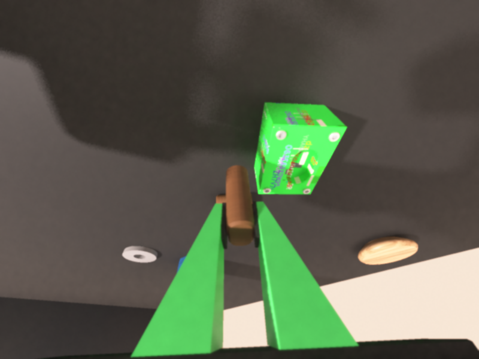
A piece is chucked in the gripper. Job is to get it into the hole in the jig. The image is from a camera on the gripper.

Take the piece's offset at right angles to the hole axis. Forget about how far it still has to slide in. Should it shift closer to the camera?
No
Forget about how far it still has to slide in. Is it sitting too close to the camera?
Yes
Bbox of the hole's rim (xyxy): [286, 150, 318, 184]
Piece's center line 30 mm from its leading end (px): x=240, y=223
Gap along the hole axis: 0.010 m
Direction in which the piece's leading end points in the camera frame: [-0.06, -0.74, 0.67]
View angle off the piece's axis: 48°
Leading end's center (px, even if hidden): x=237, y=179
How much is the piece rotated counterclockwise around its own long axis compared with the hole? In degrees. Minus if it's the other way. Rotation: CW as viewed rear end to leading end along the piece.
5
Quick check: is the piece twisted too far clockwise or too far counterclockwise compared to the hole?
counterclockwise
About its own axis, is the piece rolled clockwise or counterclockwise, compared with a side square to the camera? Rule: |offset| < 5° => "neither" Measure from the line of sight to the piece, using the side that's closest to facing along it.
neither
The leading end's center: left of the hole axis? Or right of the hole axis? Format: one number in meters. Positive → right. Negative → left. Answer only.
-0.042
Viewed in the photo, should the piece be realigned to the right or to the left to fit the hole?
Right
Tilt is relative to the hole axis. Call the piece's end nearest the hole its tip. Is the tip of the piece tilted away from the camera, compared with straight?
No
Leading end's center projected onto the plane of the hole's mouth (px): x=236, y=169
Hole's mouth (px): x=301, y=168
